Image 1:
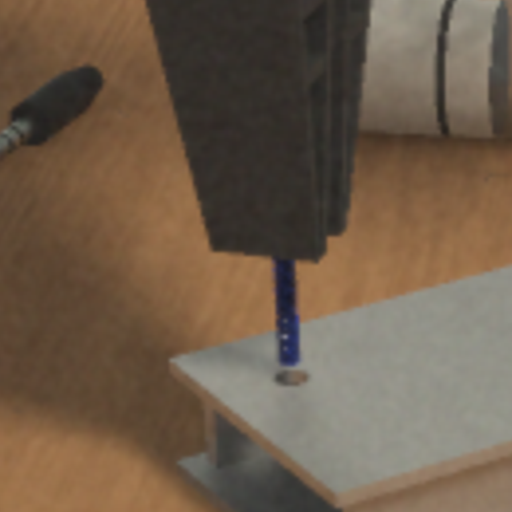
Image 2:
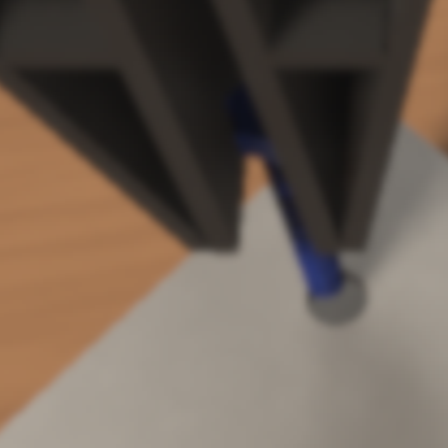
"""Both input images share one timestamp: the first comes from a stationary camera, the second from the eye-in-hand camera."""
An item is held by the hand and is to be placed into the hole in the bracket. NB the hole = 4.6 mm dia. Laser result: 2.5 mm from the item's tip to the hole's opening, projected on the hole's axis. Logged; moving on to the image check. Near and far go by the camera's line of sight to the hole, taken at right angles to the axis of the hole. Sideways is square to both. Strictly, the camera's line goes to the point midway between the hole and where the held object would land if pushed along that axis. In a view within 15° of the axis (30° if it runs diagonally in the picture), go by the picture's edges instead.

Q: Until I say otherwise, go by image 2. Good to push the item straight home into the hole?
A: Yes. It's lined up and straight, so push it straight in.
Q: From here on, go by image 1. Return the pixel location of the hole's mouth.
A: (291, 378)
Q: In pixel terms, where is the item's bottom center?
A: (289, 361)
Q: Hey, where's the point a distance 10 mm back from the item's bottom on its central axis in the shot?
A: (285, 290)
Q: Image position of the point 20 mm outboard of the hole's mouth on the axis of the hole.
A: (283, 234)
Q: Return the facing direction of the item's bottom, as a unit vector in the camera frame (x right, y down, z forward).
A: [0.00, 0.87, 0.50]
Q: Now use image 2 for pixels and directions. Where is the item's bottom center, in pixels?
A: (325, 281)
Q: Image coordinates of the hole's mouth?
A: (337, 297)
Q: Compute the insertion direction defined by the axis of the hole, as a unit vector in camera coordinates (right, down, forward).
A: [0.00, 0.40, 0.92]
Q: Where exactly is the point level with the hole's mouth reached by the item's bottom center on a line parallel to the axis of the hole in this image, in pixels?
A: (331, 297)
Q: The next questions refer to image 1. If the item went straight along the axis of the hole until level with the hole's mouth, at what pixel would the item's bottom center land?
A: (290, 379)
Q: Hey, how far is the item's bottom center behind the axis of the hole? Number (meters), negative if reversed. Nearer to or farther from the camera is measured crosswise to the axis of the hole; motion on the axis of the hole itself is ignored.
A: -0.0004
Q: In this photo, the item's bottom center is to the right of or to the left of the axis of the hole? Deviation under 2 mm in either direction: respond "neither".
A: neither
